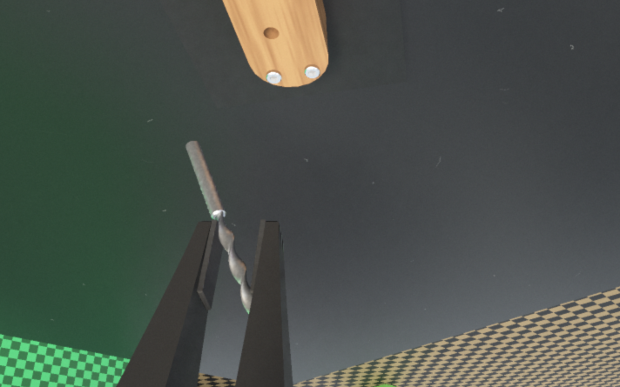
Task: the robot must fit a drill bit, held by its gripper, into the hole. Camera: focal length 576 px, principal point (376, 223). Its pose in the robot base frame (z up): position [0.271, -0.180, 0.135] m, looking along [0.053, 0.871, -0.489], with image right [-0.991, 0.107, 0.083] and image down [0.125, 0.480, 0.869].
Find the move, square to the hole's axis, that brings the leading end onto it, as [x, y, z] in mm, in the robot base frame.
[-24.3, -14.1, 0.0]
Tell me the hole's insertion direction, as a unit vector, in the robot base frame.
[0.00, 0.00, -1.00]
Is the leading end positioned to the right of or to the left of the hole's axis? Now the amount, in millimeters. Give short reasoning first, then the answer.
Leading end at (192, 144), hole at (271, 33)
Gap along the axis ≈ 20.4 mm
Pushed straight in, it lands at (197, 85)
Its miss has a component of 70.6 px to the left
Scale that way ≈ 3.95 px/mm
Offset = 70.6 / 3.95 = 17.9 mm
=> 17.9 mm left
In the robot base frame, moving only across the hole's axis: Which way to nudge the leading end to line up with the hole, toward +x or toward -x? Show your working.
Move to the right ≈ 17.9 mm, along [-0.94, 0.35, 0.00]
Move further from the camera ≈ -21.7 mm, along [0.35, 0.94, 0.00]
x: 17.9 × -0.94 + -21.7 × 0.35 = -24.4 mm
=> -x
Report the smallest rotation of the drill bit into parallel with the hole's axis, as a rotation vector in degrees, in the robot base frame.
[-1, 20, 0]
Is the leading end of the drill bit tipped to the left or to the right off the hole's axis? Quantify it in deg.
18 degrees left
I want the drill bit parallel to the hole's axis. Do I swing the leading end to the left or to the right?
Right
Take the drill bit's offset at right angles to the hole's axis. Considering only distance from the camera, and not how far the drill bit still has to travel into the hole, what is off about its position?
It is too far from the camera
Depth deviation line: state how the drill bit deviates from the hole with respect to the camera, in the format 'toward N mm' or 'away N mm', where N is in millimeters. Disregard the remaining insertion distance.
away 21.7 mm
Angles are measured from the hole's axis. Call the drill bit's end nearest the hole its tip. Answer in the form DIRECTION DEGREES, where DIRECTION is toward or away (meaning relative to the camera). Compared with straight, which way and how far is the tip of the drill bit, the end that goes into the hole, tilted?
away 8
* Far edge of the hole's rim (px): (270, 39)
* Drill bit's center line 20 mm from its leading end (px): (214, 202)
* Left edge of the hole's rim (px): (263, 32)
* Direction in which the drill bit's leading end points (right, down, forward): [-0.42, -0.76, 0.49]
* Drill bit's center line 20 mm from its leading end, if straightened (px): (186, 211)
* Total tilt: 20 degrees
